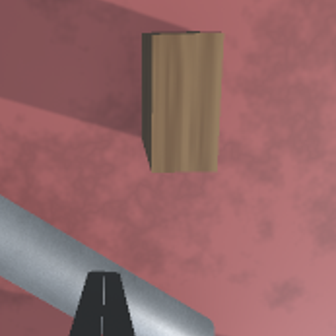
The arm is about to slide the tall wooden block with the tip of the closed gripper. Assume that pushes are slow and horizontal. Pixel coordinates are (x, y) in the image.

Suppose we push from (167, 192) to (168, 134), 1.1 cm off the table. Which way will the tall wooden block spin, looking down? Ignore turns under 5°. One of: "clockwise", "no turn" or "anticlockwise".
no turn
